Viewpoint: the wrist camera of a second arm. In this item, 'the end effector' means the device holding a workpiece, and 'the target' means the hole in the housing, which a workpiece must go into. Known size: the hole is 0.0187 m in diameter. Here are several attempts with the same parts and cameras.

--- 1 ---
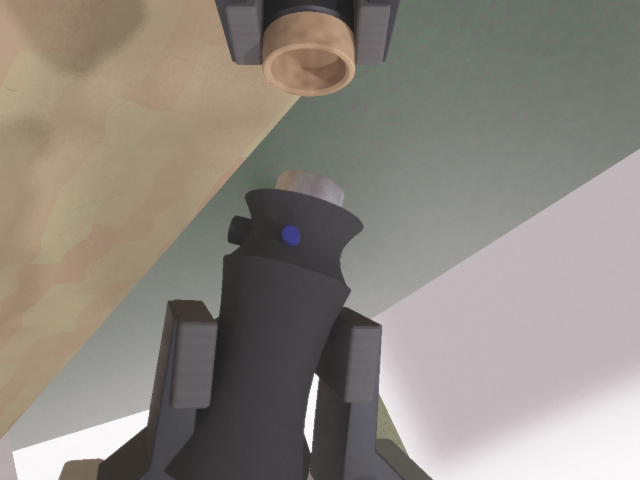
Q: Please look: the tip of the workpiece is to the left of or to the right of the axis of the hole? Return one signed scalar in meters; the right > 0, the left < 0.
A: 0.0009
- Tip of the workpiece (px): [311, 185]

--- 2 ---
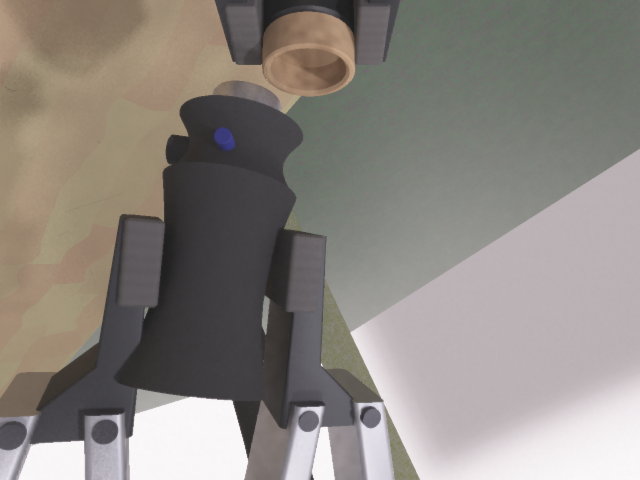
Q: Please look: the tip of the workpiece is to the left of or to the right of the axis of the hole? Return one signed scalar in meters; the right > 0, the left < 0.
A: -0.0145
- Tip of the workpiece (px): [247, 99]

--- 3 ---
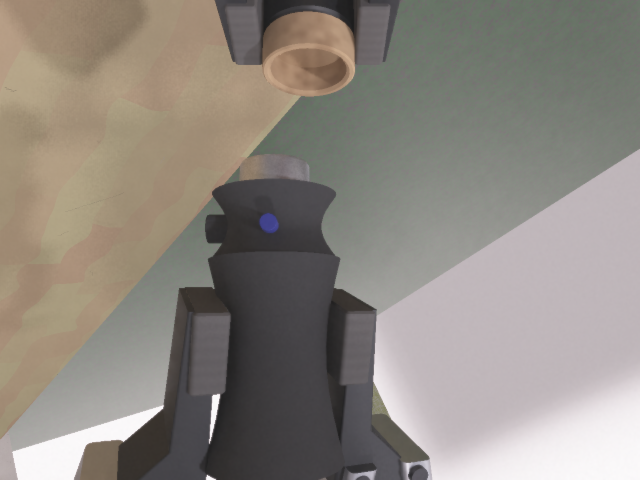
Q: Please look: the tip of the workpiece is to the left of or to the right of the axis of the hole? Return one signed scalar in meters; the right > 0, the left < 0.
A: -0.0078
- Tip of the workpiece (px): [274, 164]

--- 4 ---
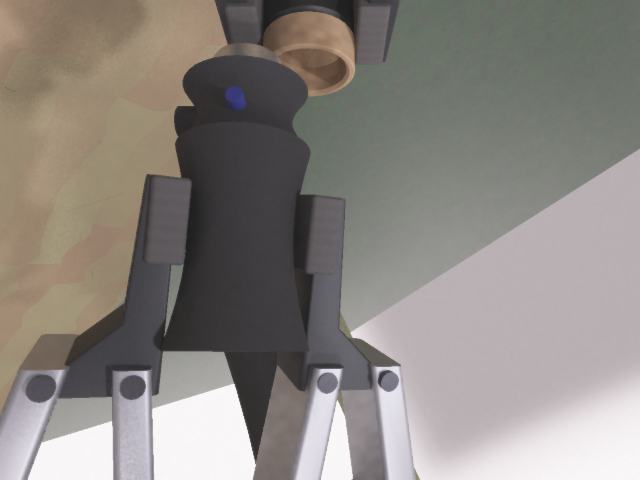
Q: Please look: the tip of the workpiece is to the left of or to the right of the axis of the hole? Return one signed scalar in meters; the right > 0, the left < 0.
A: -0.0147
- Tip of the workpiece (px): [247, 63]

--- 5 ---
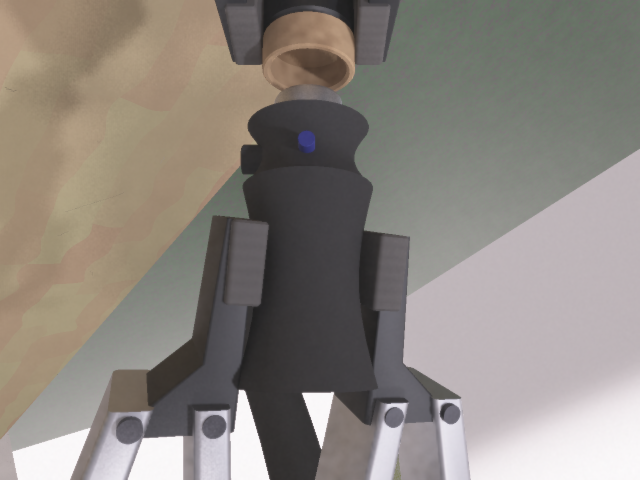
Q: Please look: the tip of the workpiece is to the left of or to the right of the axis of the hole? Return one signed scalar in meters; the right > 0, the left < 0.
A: 0.0000
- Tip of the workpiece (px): [308, 101]

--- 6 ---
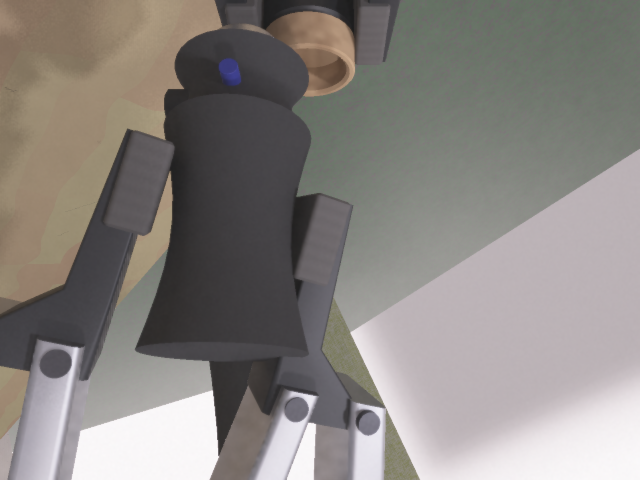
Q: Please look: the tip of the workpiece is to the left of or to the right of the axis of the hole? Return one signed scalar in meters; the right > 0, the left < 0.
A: -0.0150
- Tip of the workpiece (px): [244, 49]

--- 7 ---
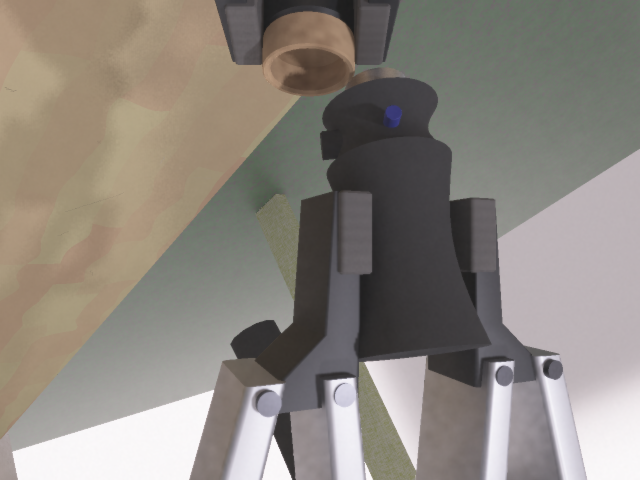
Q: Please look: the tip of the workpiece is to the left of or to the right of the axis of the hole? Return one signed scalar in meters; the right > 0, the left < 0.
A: 0.0166
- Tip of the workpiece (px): [375, 86]

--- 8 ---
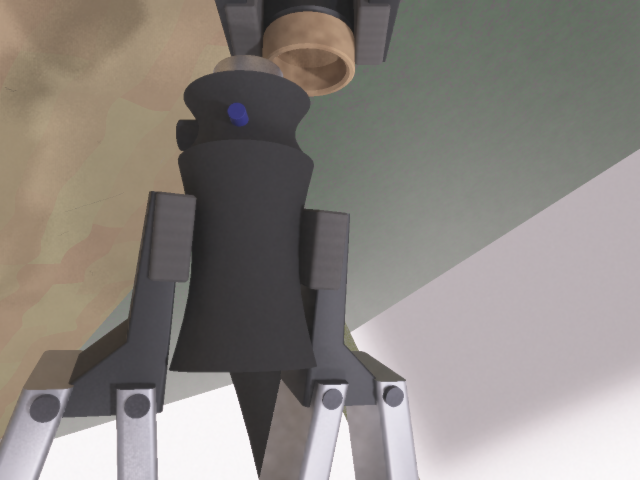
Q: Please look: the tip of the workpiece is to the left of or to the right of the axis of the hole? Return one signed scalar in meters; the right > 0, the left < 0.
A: -0.0144
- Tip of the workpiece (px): [248, 73]
